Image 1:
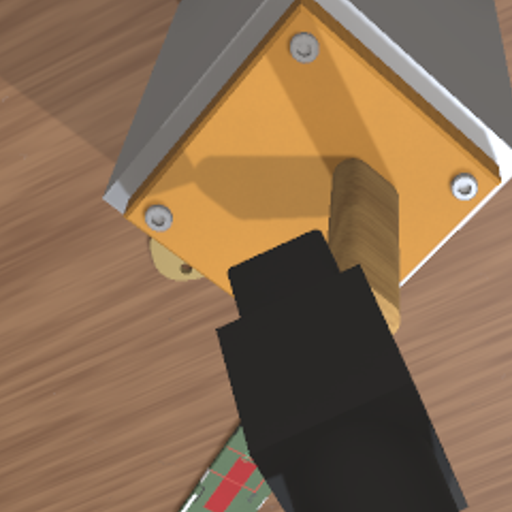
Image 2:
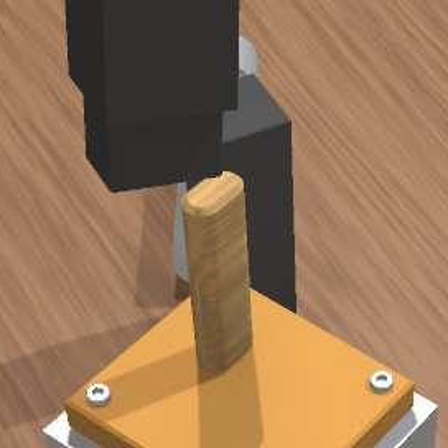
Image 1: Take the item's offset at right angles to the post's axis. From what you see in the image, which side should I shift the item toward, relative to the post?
The right

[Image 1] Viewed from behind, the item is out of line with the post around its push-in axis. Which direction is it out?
Clockwise

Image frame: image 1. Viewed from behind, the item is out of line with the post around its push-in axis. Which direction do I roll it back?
Counterclockwise

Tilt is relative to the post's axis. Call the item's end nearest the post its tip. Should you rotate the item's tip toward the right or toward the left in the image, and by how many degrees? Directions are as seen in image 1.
Toward the right, 14°

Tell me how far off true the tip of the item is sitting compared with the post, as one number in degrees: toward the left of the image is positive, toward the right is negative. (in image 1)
14°

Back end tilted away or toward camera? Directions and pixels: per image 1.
away

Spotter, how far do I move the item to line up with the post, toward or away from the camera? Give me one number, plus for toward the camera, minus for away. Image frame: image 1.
-9.6 mm
